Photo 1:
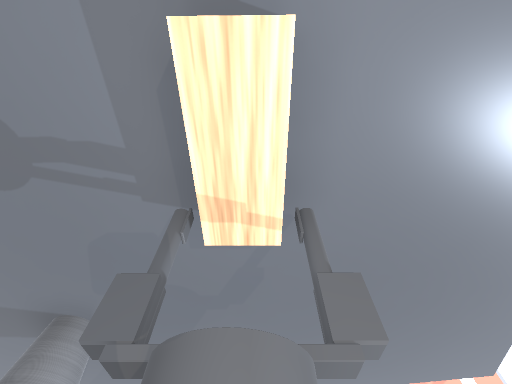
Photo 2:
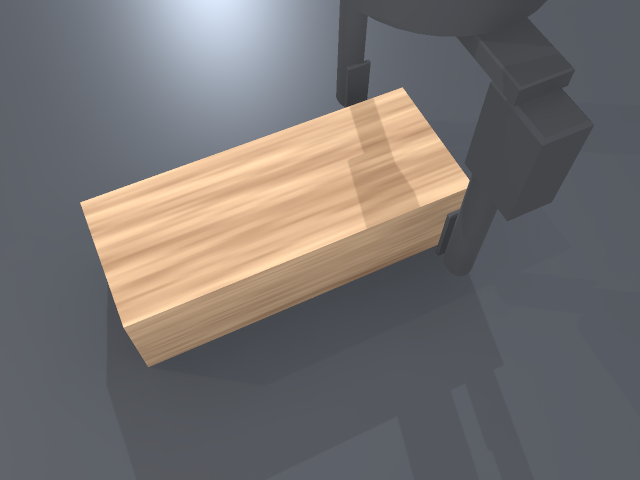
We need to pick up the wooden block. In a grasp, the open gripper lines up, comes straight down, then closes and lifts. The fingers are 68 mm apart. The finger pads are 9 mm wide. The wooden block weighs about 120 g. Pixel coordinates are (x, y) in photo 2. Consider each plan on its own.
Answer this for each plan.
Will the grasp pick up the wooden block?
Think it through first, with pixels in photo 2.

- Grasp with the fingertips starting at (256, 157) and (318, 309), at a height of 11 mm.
Way in: clear.
The fingers overlap it by 23 mm from their tips.
Width at the pads: 49 mm
Once gripped, the pads press on it about 5° from head-on.
Weight: about 120 g
Center of mass: (281, 221), 1 mm horizontally from the middle of where it's gripped
The pads can hold that.
Answer: Yes

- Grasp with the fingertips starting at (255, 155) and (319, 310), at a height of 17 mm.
Way in: clear.
The fingers overlap it by 17 mm from their tips.
Width at the pads: 48 mm
Once gripped, the pads press on it head-on.
Weight: about 120 g
Center of mass: (281, 221), 1 mm horizontally from the middle of where it's gripped
The pads can hold that.
Answer: Yes

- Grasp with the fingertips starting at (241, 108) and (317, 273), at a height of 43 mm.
Way in: clear.
Between the pads: nothing. They close 10 mm short of it.
Answer: No

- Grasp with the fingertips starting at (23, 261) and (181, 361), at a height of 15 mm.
Way in: clear.
The fingers overlap it by 19 mm from their tips.
They only catch its edge, so the first finger pushes it aside.
Answer: No

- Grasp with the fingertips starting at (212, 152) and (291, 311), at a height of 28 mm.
Way in: clear.
The fingers overlap it by 6 mm from their tips.
Width at the pads: 48 mm
Once gripped, the pads press on it head-on.
Weight: about 120 g
Center of mass: (281, 221), 13 mm horizontally from the middle of where it's gripped
The pads can hold that.
Answer: Yes

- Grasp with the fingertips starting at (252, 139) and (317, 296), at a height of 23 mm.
Way in: clear.
The fingers overlap it by 10 mm from their tips.
Width at the pads: 48 mm
Once gripped, the pads press on it about 5° from head-on.
Weight: about 120 g
Center of mass: (281, 221), 1 mm horizontally from the middle of where it's gripped
The pads can hold that.
Answer: Yes

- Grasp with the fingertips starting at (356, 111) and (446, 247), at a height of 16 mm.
Way in: clear.
The fingers overlap it by 17 mm from their tips.
Width at the pads: 48 mm
Once gripped, the pads press on it head-on.
Weight: about 120 g
Center of mass: (281, 221), 47 mm horizontally from the middle of where it's gripped
The pads can hold that.
Answer: Yes

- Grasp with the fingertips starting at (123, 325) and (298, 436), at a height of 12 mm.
Way in: a finger hits the wooden block at (110, 290).
Answer: No
